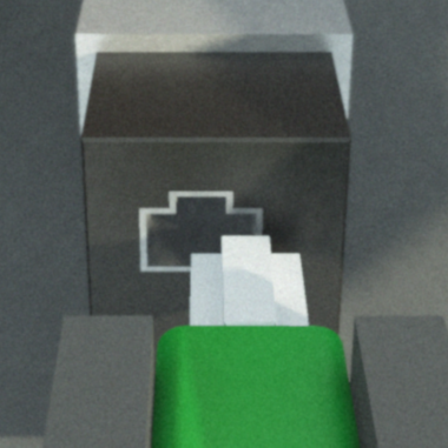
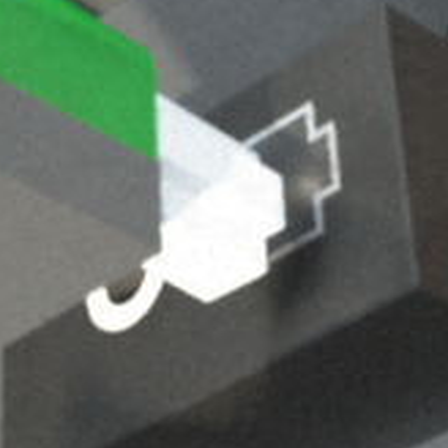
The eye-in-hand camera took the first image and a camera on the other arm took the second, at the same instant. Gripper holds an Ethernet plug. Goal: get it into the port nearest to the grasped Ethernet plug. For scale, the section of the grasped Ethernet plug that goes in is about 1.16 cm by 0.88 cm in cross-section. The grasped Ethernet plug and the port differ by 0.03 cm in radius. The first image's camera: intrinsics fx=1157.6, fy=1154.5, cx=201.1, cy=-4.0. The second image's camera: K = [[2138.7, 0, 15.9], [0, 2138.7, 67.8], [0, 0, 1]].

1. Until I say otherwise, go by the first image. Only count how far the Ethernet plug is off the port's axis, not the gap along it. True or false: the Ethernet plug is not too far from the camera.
False
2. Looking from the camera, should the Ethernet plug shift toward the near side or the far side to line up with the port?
Near side
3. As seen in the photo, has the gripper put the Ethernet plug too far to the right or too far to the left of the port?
It has put it too far to the right.
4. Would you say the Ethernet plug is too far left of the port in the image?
No
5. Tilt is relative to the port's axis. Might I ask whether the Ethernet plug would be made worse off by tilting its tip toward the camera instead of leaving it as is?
No
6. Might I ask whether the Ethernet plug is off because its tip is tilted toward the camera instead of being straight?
No
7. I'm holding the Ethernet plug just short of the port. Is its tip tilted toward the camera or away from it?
Away from the camera.
